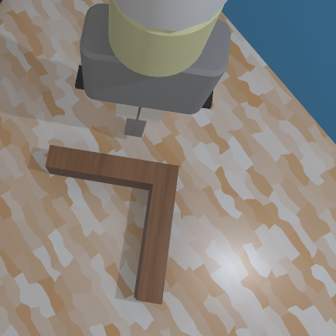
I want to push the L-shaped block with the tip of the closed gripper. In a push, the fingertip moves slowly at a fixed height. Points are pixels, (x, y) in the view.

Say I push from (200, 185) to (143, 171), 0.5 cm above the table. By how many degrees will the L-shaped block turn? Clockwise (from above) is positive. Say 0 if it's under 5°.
-21
